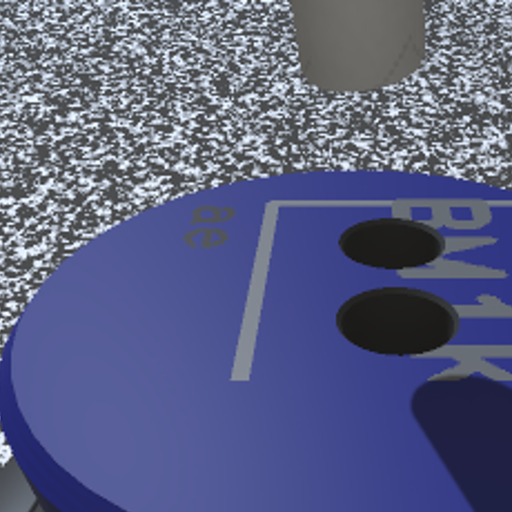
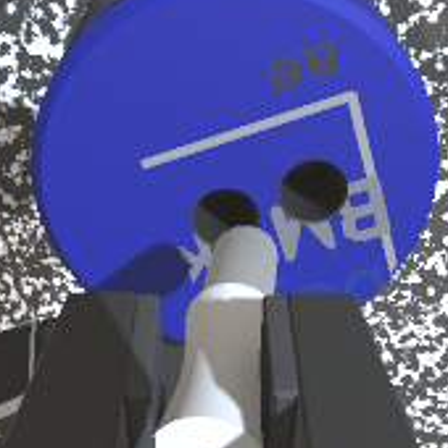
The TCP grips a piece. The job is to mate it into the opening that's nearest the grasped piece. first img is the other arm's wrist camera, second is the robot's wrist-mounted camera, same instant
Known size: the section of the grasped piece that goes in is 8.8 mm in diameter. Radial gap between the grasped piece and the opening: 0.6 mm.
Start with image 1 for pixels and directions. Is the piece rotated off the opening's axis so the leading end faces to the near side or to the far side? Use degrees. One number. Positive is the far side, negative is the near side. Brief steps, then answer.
If it were straight, the piece would be seen about 76° from end-on
It's seen about 71° from end-on
Its back end leans 76 - 71 = 5° to the near side, so its leading end points to the far side
Answer: 5
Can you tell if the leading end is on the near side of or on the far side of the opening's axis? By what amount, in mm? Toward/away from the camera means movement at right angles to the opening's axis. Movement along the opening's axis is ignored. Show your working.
Image 1: leading end at [363, 65], opening at [397, 319]
Image 2: leading end at [245, 254], opening at [225, 219]
Let g be the gap along the axis, d the offset away from image 1's camera, and s the offset to the right in image 1
s ≈ -3.3 mm
In image 1 it looks 16.8 mm out along the axis: 0.85 g + 0.52 d + 0.02 s = 16.8
In image 2 it looks 2.6 mm across the axis (right is positive): 0.97 d + 0.26 s = 2.6
Solving: g = 17.7 mm, d = 3.6 mm
Answer: Far side, 3.6 mm
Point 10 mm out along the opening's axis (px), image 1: [404, 200]
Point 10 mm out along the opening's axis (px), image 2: [226, 252]
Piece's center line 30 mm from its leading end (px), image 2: [220, 382]
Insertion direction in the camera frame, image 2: [-0.01, -0.62, 0.79]
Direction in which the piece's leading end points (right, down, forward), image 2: [0.11, -0.55, 0.83]
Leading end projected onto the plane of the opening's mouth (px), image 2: [241, 195]
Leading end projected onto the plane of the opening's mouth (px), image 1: [361, 296]
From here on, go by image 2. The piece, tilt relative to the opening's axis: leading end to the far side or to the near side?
Far side
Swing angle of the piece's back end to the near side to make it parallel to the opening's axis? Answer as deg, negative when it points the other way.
-5
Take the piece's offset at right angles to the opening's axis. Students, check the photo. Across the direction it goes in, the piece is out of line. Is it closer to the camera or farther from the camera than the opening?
Closer
